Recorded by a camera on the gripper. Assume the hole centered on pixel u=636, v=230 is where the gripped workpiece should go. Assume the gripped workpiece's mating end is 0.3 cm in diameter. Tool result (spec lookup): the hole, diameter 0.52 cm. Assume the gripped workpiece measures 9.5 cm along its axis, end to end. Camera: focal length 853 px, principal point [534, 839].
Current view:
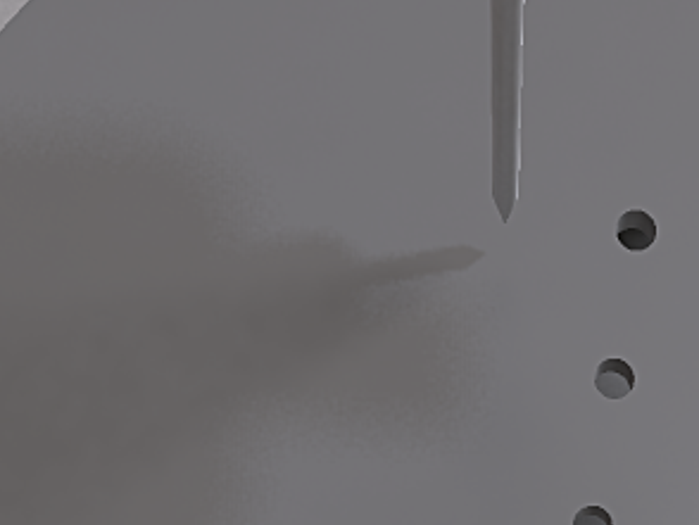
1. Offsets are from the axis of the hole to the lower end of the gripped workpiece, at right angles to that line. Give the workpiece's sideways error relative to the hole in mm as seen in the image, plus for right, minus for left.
-16.2 mm

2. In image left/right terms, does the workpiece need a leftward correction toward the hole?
No

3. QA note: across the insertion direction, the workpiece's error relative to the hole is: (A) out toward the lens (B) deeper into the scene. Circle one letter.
A

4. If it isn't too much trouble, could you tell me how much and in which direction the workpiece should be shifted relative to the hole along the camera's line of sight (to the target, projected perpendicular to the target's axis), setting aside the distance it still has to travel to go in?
5.0 mm away from the camera

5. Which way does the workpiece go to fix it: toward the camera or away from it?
Away from the camera, 5.0 mm.
